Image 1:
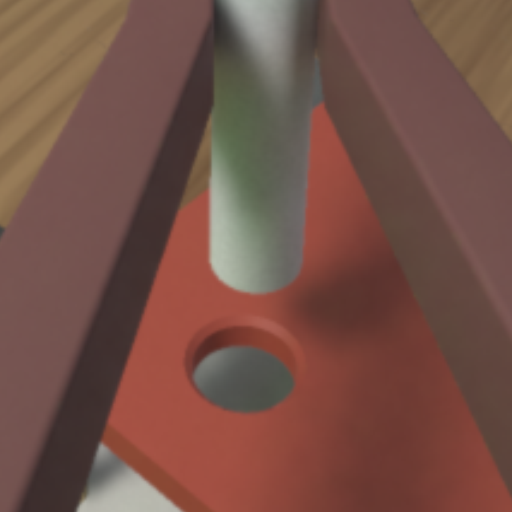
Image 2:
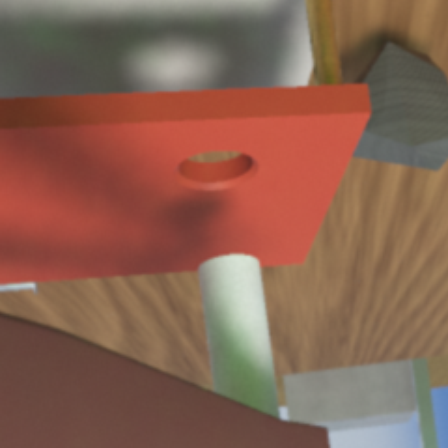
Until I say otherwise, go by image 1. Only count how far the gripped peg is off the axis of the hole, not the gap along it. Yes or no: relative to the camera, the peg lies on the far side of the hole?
Yes
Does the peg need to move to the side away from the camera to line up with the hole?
No
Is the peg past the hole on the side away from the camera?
Yes
